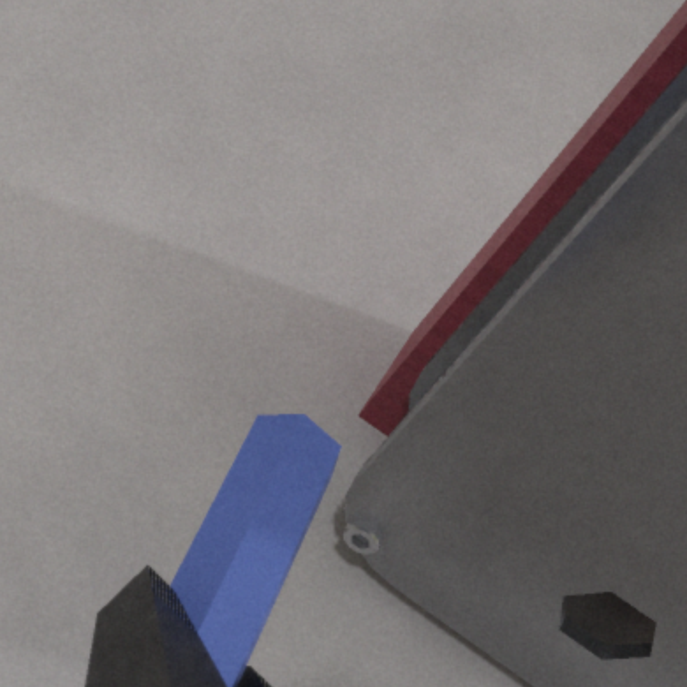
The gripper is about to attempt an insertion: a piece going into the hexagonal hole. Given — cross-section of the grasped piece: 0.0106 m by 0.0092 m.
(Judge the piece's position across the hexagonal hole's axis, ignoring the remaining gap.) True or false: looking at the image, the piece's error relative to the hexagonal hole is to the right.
False

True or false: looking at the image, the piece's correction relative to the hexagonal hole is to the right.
True

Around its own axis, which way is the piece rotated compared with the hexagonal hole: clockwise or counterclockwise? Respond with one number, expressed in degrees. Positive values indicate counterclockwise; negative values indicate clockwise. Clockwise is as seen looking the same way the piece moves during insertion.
-15

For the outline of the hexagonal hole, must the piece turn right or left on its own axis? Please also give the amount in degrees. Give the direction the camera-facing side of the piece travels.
Left, 15°
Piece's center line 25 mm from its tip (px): [210, 620]
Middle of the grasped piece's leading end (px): [296, 442]
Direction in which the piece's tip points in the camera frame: [0.44, -0.69, 0.57]
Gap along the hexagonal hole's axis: 14 mm

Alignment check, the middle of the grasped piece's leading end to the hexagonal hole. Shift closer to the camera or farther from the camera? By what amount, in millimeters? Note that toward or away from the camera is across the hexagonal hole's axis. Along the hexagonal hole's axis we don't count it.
Farther, 20 mm

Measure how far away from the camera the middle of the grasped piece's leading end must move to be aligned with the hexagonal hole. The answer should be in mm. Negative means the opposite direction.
20
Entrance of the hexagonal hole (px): [606, 626]

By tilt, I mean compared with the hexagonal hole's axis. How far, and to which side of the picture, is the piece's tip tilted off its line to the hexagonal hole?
6° to the left
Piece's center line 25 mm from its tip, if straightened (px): [186, 603]
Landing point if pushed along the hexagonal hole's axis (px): [351, 362]
